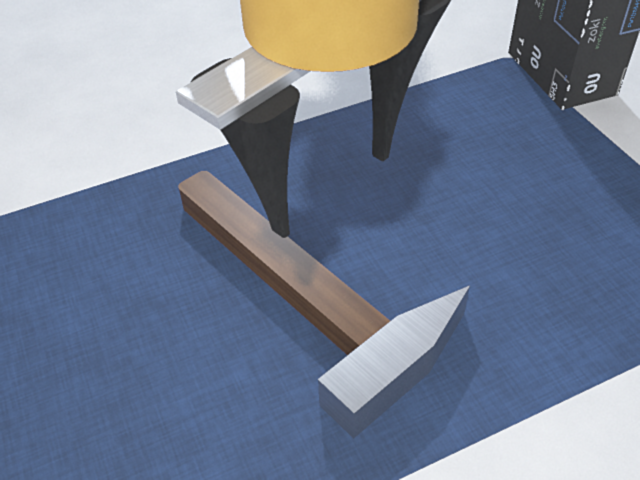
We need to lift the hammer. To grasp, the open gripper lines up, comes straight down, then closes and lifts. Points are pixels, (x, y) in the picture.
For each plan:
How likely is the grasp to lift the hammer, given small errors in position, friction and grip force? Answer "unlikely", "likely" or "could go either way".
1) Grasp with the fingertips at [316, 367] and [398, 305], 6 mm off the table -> likely
